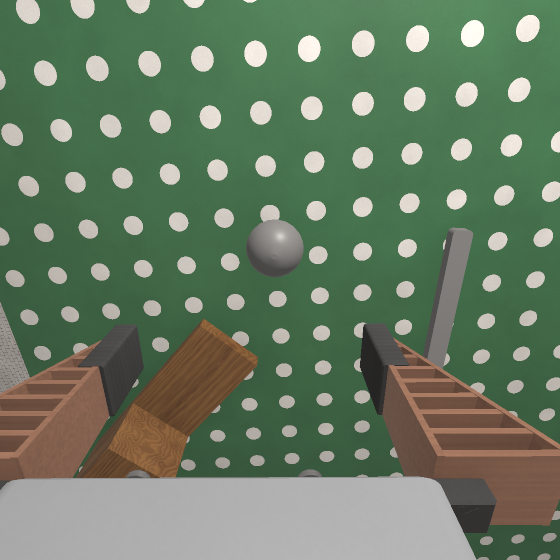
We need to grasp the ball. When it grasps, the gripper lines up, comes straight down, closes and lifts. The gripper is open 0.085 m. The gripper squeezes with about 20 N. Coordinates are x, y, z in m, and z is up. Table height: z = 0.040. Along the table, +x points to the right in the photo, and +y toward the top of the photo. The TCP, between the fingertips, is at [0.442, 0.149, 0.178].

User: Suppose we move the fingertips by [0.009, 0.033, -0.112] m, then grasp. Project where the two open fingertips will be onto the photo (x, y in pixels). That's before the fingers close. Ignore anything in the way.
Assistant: [211, 212] and [341, 211]

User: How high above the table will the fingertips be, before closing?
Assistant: 0.026 m

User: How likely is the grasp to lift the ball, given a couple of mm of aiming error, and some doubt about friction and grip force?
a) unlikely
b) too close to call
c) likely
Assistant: a
